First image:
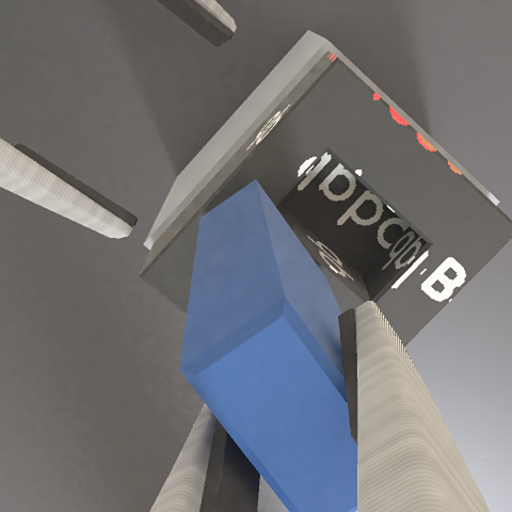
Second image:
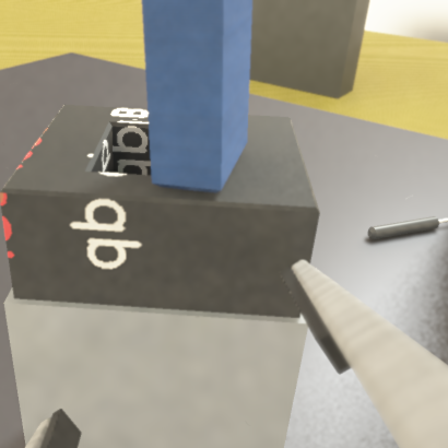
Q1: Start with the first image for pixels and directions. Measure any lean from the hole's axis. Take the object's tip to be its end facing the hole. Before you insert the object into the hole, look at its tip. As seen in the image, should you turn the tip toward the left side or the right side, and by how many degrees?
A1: The right side, 3 degrees
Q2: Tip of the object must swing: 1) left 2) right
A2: 2
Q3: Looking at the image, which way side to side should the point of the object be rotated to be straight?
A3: Right
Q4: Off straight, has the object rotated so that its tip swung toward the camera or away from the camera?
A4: Away from the camera
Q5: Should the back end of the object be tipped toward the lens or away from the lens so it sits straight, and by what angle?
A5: Away from the lens, 2°
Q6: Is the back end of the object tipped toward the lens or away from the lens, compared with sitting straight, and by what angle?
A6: Toward the lens, 2°
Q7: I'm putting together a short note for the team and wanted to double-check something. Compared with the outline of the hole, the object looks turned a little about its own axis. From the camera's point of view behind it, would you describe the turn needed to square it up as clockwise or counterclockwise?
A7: Counterclockwise
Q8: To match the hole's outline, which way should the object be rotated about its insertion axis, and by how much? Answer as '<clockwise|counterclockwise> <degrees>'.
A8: counterclockwise 13
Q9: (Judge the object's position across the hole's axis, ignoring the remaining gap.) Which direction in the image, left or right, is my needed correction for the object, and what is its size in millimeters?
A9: Right, 17.7 mm
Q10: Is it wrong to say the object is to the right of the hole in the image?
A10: Yes
